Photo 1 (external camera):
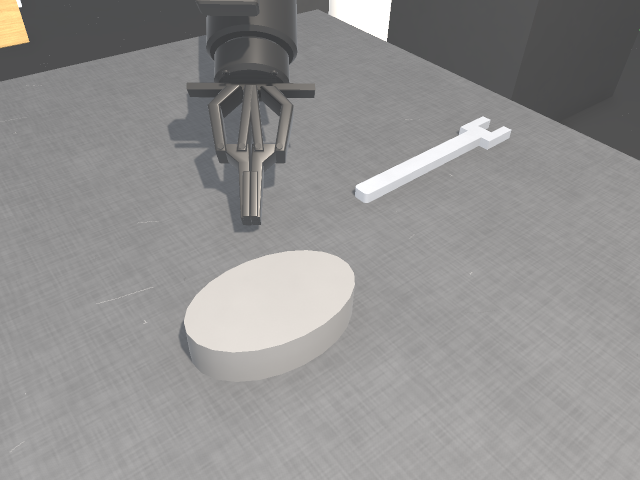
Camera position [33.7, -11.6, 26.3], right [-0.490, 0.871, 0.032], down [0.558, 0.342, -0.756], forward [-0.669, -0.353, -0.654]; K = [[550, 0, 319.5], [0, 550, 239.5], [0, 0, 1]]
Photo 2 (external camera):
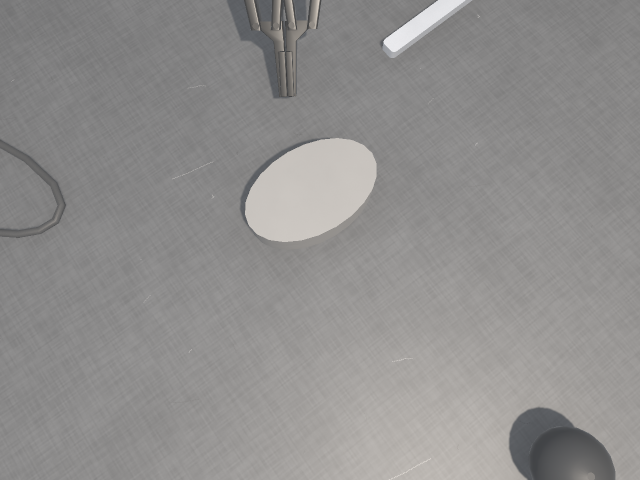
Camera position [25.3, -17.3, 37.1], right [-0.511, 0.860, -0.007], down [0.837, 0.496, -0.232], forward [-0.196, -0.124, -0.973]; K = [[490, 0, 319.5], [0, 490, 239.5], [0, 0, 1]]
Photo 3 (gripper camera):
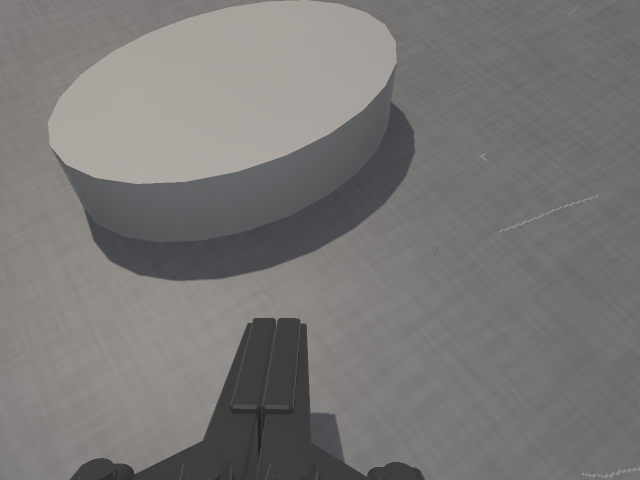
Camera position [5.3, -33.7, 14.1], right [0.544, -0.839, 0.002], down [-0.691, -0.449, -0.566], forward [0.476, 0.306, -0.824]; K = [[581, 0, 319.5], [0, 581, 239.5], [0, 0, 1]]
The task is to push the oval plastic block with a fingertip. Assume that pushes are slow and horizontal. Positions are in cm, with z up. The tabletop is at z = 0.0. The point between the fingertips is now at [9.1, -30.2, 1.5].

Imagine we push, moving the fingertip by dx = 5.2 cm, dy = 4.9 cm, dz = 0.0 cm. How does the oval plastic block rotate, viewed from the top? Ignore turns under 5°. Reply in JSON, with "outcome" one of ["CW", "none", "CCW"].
{"outcome": "none"}

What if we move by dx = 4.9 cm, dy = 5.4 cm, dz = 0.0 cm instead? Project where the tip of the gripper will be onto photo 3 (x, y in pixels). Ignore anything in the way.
[224, 140]
